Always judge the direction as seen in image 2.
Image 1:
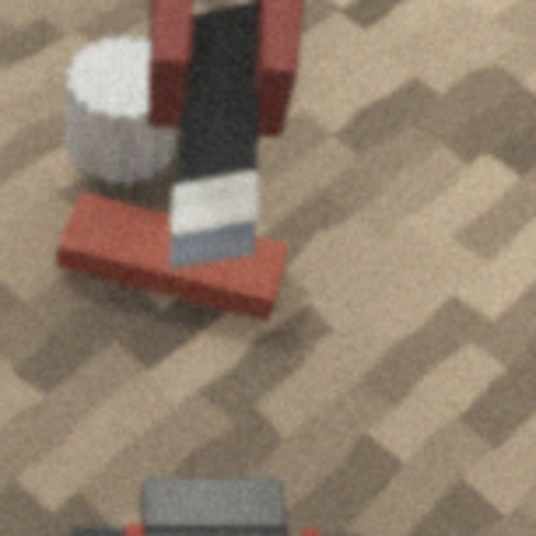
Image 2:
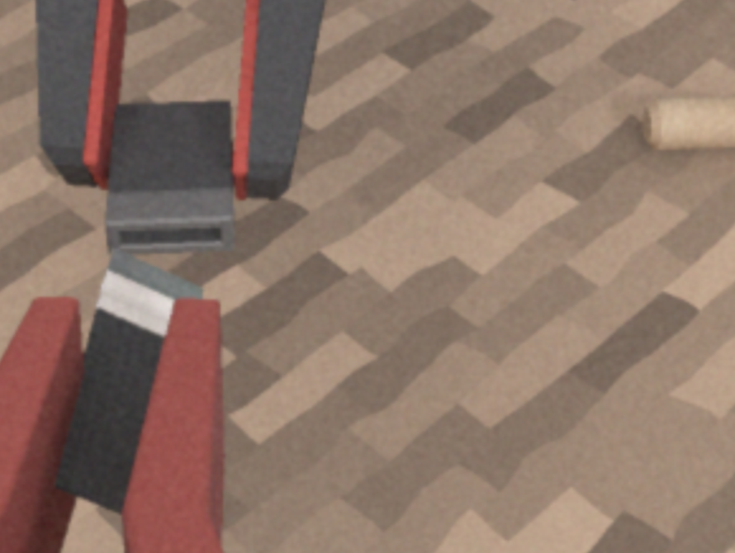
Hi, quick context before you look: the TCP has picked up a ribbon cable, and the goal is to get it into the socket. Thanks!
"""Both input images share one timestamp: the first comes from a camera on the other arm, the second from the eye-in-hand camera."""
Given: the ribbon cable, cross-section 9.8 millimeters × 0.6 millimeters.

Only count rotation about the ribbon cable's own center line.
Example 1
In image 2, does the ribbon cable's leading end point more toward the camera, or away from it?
away
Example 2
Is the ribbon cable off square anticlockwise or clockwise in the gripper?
clockwise
